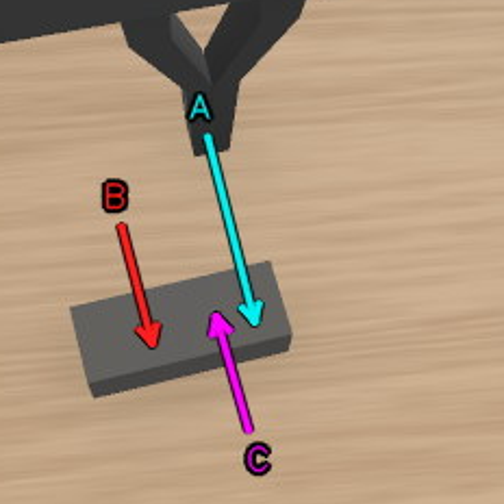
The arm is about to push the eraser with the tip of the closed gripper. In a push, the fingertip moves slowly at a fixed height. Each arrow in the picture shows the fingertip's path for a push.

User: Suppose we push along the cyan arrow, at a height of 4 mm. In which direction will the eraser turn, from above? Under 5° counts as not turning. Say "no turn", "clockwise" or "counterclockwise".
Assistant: clockwise
